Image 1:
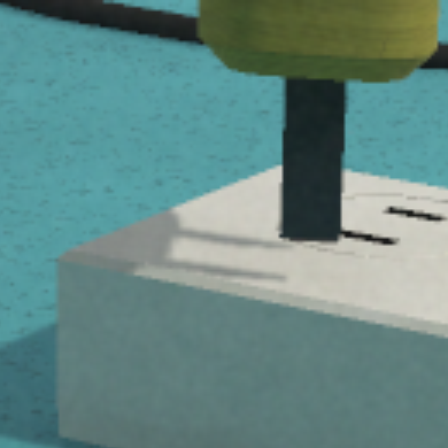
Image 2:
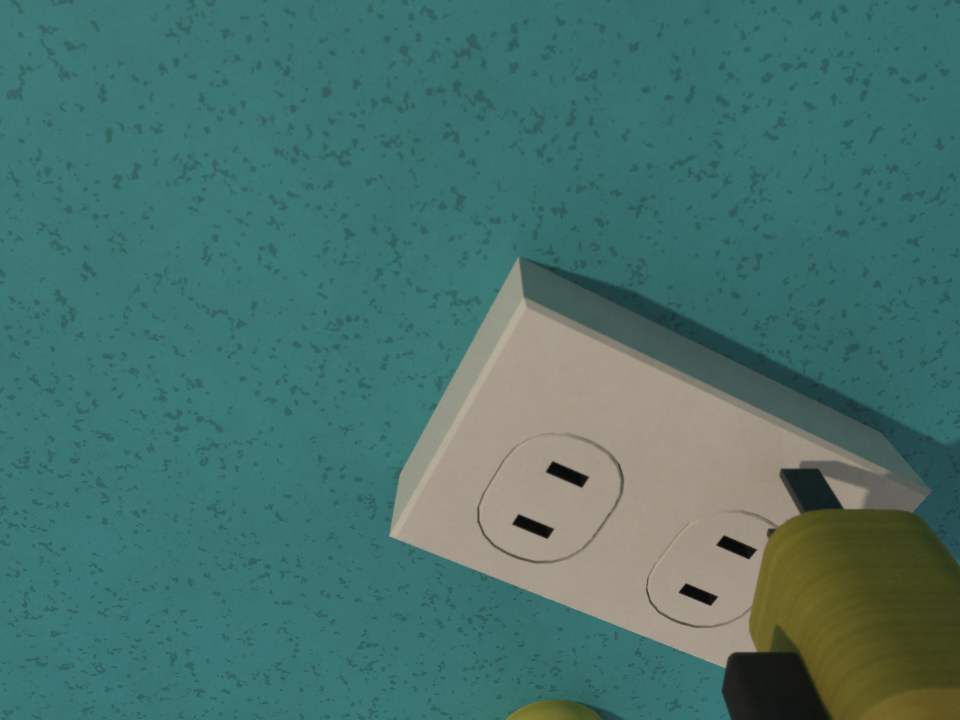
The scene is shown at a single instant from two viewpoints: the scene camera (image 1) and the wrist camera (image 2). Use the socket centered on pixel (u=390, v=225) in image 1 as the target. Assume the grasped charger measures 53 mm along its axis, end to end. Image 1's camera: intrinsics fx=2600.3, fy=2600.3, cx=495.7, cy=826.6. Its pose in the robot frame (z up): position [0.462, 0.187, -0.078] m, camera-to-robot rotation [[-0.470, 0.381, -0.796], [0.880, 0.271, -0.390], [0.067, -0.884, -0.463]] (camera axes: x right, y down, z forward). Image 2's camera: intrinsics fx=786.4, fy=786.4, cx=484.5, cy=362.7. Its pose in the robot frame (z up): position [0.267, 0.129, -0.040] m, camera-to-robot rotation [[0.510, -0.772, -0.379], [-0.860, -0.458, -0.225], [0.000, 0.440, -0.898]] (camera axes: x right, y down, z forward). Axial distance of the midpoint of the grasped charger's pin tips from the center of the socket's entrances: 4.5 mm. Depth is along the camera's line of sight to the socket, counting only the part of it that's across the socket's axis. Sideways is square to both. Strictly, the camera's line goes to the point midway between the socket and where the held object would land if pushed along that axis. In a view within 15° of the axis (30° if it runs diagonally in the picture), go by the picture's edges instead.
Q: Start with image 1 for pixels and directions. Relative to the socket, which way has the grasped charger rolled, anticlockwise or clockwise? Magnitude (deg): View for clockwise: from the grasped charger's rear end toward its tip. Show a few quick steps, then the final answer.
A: Across its tip, its midline runs from (281, 224) to (340, 228)
Matched to the socket, that would run from (285, 221) to (337, 231)
So it's rolled about 27° anticlockwise
=> Anticlockwise, 27 degrees

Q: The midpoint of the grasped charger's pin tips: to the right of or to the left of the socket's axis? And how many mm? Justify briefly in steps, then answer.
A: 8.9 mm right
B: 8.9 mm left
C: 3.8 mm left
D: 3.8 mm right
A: Tip at (311, 226), socket at (390, 225)
Gap along the axis ≈ 4.5 mm
Pushed straight in, it lands at (309, 267)
Its miss has a component of 79.5 px to the left
Scale that way ≈ 8.97 px/mm
Offset = 79.5 / 8.97 = 8.9 mm
=> B

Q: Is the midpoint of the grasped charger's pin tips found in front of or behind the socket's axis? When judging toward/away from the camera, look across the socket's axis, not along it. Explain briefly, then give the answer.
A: Image 1: tip at (311, 226), socket at (390, 225)
Image 2: tip at (791, 501), socket at (717, 571)
Let g be the gap along the axis, d the offset away from image 1's camera, and s the offset to the right in image 1
s ≈ -8.9 mm
In image 1 it looks -0.6 mm out along the axis: 0.97 g + 0.25 d = -0.6
In image 2 it looks -7.2 mm out along the axis: 0.69 g + 0.66 d - 0.29 s = -7.2
Solving: g = 4.4 mm, d = -19.4 mm
=> In front

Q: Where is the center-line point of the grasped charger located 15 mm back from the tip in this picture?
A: (316, 84)

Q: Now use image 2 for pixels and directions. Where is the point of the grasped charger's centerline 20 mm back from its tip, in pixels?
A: (836, 584)

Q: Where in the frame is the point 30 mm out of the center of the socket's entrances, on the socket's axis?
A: (769, 703)

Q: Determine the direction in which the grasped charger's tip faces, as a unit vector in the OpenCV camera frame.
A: [0.00, -0.46, 0.89]

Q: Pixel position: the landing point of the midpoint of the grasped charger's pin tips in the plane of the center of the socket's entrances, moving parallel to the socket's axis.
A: (782, 485)

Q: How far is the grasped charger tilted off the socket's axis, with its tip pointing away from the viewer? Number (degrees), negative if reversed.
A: -1
